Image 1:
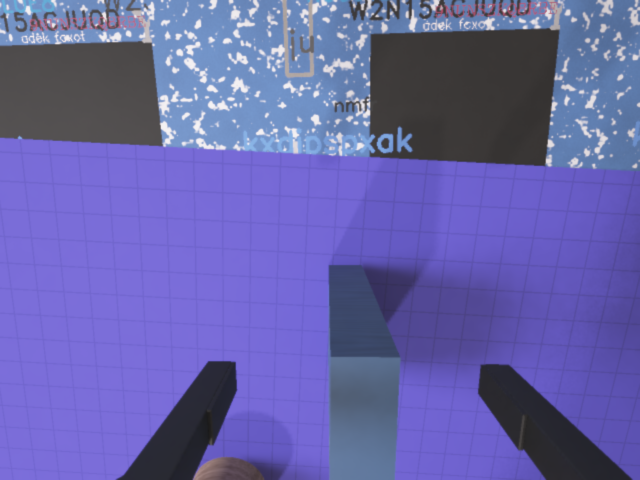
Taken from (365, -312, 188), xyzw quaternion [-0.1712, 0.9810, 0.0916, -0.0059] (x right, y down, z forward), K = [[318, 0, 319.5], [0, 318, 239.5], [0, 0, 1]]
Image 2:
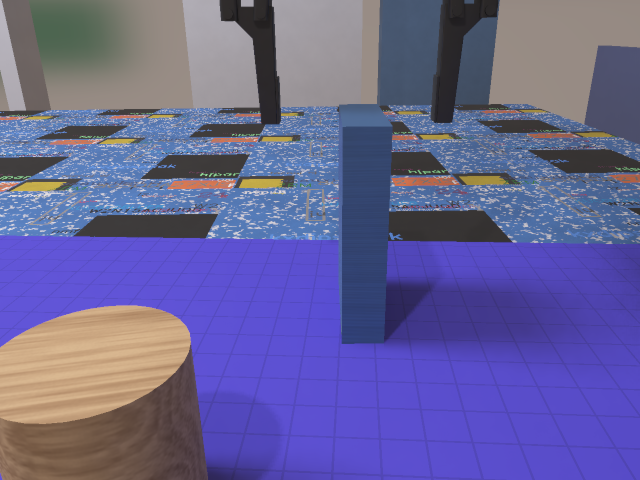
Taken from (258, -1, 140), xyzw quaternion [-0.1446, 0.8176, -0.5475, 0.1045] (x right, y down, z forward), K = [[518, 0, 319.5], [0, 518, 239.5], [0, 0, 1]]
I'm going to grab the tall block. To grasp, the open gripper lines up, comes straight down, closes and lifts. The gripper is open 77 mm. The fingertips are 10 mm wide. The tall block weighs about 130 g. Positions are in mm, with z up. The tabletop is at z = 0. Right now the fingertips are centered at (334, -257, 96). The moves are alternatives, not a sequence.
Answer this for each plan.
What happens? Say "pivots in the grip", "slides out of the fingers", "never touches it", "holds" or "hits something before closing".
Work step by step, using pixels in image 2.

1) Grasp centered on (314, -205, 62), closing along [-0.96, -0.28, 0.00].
Open fingertips: (276, 222) and (455, 224)
Their height above the table: 62 mm
Way in: clear.
The fingers overlap it by 42 mm from their tips.
Width at the pads: 20 mm
Once gripped, the pads press on it head-on.
Weight: about 130 g
Center of mass: (360, 218), 32 mm horizontally from the middle of where it's gripped
The pads can hold that.
Answer: holds

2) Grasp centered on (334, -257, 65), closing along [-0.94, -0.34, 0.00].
Open fingertips: (282, 181) and (428, 180)
Their height above the table: 65 mm
Way in: clear.
The fingers overlap it by 38 mm from their tips.
Width at the pads: 20 mm
Once gripped, the pads press on it head-on.
Weight: about 130 g
Center of mass: (360, 218), 22 mm horizontally from the middle of where it's gripped
The pads can hold that.
Answer: holds
